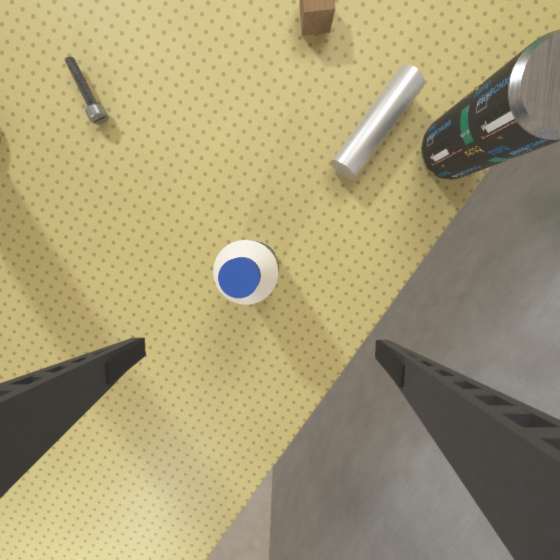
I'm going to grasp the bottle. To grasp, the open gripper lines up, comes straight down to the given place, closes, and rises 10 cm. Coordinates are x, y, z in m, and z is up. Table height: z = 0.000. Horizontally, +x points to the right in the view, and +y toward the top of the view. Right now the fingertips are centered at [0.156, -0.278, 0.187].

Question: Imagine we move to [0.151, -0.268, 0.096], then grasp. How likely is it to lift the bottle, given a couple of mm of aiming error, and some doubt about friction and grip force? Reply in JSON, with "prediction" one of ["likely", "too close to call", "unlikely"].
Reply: {"prediction": "unlikely"}

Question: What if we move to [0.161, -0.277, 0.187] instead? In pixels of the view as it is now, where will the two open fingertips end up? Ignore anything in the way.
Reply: [156, 343] and [386, 345]

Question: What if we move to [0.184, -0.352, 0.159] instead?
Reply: [223, 446] and [402, 448]

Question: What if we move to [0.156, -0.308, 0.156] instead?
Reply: [174, 375] and [355, 376]
